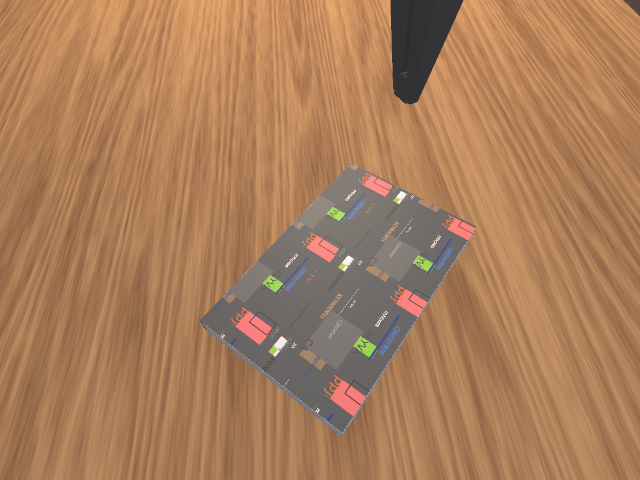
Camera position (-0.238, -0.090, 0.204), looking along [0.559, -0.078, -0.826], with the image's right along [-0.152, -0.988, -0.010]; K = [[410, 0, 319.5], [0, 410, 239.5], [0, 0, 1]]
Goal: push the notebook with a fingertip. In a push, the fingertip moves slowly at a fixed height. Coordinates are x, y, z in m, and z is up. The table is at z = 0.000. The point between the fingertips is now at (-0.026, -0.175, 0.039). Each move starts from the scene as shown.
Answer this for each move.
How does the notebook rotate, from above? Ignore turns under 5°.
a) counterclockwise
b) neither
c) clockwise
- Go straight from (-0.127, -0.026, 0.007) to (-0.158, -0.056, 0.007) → a
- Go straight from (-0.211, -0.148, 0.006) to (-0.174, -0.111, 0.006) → c
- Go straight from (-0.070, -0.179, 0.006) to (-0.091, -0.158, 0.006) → b
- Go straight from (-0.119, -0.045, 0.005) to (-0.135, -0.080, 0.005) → a
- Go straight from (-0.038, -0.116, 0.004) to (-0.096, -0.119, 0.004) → c
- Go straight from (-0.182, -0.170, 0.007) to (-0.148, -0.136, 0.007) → b
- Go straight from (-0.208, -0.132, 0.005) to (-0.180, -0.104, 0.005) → c
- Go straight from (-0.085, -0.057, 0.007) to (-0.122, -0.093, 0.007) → a
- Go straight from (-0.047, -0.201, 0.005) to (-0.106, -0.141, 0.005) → b
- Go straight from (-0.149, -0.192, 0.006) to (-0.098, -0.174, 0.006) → a
